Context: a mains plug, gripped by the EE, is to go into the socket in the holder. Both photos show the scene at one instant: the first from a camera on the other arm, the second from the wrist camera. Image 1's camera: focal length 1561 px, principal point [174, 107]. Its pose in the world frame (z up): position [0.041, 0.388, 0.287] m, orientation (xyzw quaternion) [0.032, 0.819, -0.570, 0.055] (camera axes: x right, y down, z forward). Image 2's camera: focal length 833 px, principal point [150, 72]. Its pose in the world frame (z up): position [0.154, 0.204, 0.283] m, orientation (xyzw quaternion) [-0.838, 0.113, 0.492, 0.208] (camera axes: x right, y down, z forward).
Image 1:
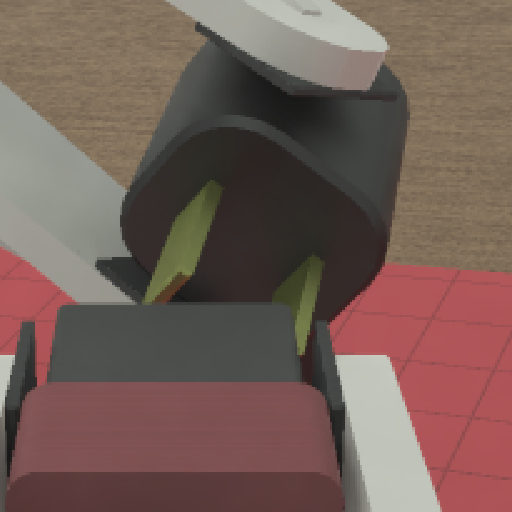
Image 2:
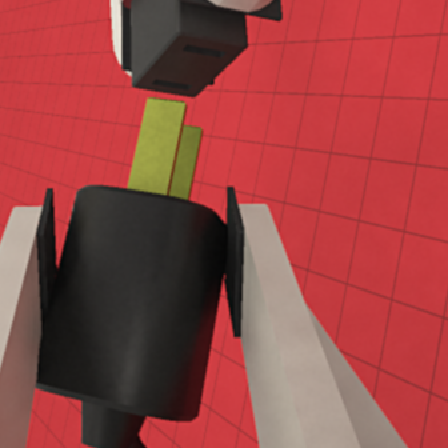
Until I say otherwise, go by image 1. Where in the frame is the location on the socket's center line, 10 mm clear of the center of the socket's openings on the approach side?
[174, 315]
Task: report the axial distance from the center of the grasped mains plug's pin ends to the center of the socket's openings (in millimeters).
6.2
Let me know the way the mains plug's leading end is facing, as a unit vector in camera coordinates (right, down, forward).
[-0.21, 0.46, -0.86]
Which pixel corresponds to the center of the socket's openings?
[174, 366]
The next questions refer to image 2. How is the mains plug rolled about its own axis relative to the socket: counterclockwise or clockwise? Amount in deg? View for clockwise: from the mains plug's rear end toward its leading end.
36 deg counterclockwise
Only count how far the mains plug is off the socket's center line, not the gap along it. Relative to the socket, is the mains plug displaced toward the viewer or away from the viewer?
Away from the viewer
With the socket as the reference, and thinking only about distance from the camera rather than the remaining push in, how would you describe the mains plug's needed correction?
Closer to the camera
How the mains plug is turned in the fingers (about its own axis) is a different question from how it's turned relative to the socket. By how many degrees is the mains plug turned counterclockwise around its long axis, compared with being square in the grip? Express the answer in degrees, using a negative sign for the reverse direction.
+16
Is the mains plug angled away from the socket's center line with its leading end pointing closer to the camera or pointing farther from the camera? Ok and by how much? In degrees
7 deg closer
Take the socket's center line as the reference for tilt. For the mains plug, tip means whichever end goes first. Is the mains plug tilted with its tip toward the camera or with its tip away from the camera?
It's tilted 7° with its tip toward the camera.
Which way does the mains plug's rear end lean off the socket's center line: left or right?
left
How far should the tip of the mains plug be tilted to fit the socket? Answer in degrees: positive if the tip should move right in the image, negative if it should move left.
-13°
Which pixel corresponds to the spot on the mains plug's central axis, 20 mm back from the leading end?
[151, 232]
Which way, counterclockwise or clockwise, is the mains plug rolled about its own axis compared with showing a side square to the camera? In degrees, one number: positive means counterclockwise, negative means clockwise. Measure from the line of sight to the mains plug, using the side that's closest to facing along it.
+17
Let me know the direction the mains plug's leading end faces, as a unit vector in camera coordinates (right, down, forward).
[0.21, -0.92, 0.33]
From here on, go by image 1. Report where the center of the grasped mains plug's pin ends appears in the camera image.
[221, 332]
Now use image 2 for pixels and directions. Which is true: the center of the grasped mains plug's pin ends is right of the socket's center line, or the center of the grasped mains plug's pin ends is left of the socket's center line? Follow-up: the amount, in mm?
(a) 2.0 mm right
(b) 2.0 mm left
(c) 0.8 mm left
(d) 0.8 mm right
b
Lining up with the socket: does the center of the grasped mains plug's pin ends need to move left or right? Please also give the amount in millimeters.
2.0 mm right
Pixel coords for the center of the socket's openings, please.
[187, 68]
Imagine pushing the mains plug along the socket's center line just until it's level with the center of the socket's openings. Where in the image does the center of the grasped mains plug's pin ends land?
[176, 79]
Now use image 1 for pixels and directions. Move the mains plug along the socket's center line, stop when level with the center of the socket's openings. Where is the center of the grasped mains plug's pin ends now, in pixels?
[223, 364]
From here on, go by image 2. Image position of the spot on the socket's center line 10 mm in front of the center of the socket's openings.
[189, 124]
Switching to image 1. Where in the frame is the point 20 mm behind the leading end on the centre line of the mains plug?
[256, 218]
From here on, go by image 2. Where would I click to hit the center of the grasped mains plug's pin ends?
[177, 113]
